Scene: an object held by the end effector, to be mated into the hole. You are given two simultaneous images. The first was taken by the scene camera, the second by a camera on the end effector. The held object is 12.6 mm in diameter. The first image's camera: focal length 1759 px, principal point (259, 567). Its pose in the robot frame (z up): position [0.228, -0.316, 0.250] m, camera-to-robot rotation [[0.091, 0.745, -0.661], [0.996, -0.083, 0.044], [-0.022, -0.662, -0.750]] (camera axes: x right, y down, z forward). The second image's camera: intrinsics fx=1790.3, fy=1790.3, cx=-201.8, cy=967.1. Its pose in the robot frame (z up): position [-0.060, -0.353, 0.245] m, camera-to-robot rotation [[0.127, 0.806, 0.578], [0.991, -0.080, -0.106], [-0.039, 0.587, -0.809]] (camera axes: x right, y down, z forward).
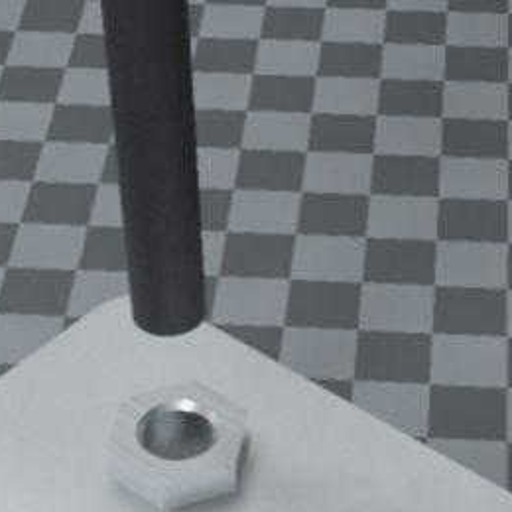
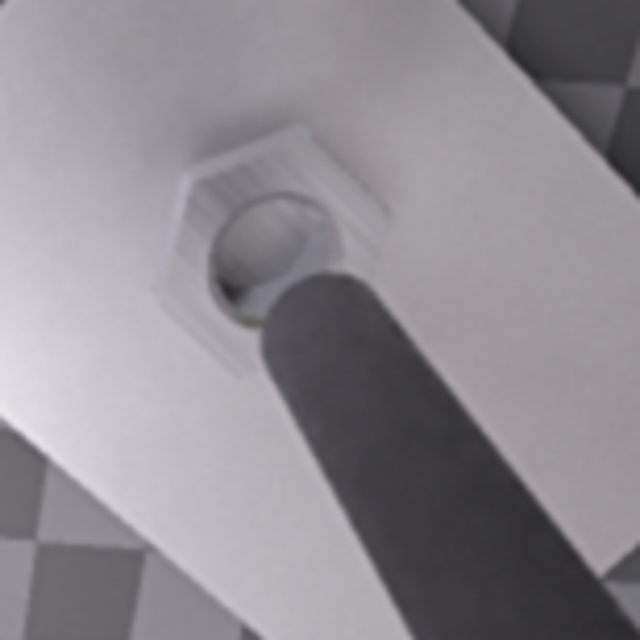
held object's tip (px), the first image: (169, 312)
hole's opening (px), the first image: (178, 430)
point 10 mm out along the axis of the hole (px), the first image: (175, 389)
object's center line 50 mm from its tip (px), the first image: (148, 48)
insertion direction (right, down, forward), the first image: [0.02, 0.66, 0.75]
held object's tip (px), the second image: (322, 335)
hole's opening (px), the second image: (275, 263)
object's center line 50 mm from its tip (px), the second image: (446, 525)
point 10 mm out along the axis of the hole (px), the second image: (291, 287)
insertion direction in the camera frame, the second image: [0.04, -0.59, 0.81]
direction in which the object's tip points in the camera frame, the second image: [0.04, -0.59, 0.81]
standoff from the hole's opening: 27.5 mm
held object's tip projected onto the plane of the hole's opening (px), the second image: (274, 262)
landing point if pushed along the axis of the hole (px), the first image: (178, 430)
